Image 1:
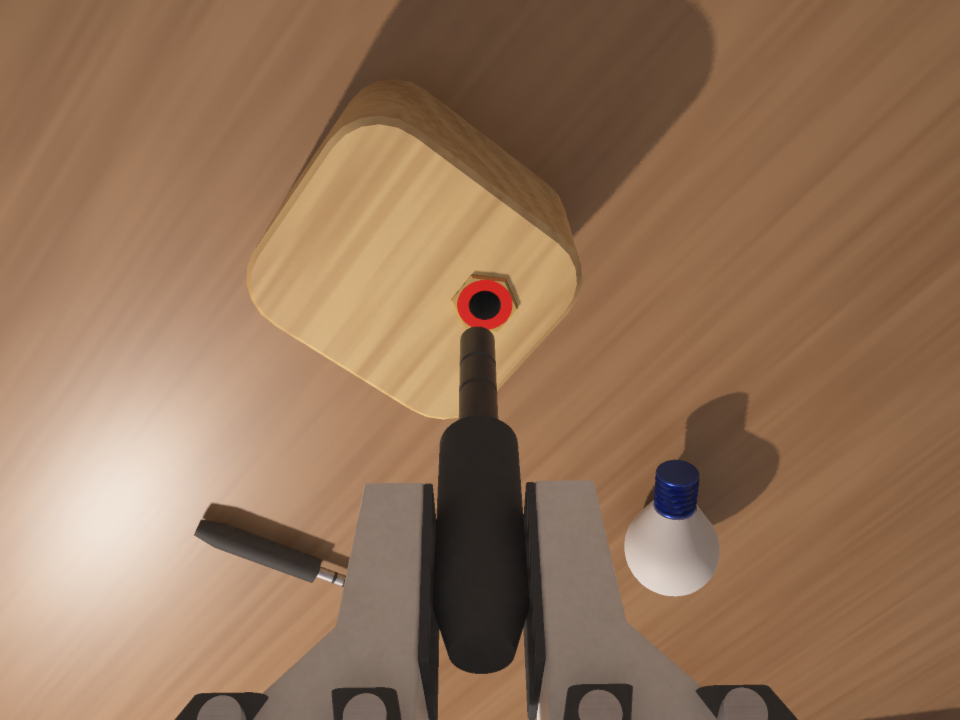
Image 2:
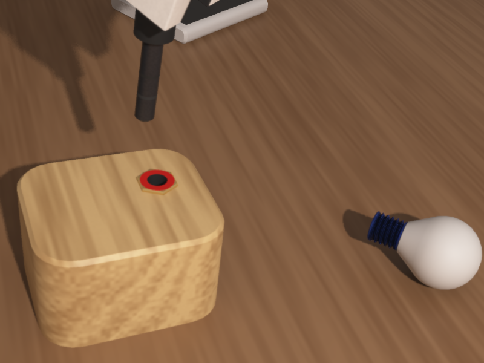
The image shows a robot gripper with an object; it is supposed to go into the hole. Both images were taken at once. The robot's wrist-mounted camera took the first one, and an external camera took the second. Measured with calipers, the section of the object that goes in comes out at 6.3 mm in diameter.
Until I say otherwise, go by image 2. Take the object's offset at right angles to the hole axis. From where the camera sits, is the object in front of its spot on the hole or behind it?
behind
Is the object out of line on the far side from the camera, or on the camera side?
On the far side from the camera, 1.3 mm.
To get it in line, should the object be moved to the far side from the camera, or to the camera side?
To the camera side, 1.3 mm.
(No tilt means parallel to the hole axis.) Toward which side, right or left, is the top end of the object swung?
right
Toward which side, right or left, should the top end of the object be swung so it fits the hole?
left
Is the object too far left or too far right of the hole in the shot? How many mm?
Left, 4.9 mm
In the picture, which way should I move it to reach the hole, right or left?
right
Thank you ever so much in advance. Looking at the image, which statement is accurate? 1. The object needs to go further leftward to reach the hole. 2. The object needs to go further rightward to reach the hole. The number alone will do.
2
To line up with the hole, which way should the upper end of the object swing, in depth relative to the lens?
Away from the lens
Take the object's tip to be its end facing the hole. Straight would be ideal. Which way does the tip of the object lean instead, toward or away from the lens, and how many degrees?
Away from the lens, 3.1°
